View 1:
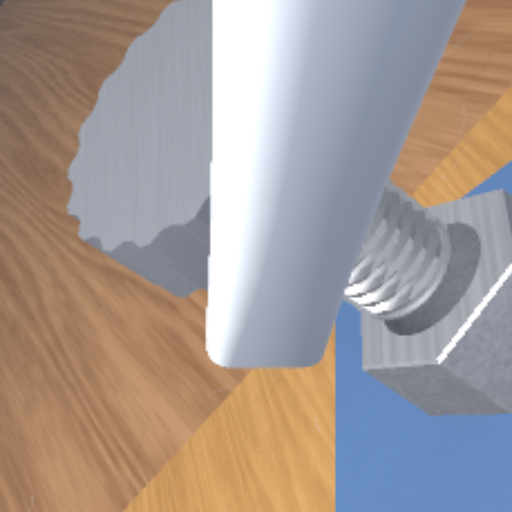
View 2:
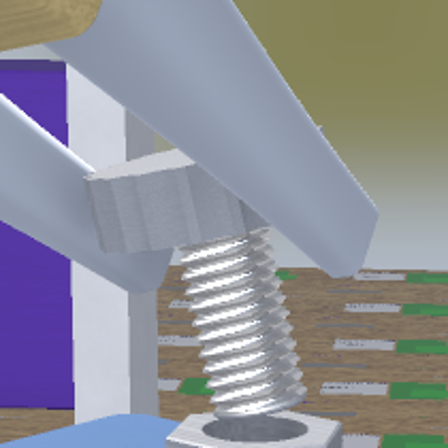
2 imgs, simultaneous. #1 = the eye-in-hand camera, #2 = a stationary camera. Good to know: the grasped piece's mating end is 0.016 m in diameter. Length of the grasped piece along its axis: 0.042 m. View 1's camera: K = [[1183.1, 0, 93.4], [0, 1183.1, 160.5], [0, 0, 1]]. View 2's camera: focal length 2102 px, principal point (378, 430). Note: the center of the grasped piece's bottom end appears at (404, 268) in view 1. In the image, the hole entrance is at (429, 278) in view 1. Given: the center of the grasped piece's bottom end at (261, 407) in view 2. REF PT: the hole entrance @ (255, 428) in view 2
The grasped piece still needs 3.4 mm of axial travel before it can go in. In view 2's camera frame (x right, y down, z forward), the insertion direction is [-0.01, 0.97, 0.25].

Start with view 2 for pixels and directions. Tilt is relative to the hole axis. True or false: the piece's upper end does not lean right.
true

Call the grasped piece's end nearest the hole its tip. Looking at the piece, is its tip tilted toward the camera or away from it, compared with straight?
toward

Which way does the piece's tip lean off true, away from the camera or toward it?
Toward

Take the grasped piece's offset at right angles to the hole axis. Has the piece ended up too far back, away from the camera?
Yes

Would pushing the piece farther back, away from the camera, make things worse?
Yes
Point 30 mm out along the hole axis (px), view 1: (255, 152)
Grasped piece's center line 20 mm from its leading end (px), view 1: (304, 194)
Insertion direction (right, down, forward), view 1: [0.80, 0.55, 0.26]
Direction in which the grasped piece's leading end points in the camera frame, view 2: [0.20, 0.95, 0.23]
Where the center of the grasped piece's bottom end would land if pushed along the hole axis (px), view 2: (261, 427)
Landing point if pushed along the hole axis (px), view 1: (422, 281)

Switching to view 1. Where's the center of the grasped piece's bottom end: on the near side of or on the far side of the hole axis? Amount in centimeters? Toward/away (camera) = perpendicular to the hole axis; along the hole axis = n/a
Far side, 0.08 cm

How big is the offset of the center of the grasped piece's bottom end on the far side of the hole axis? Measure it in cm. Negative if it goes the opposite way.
0.08
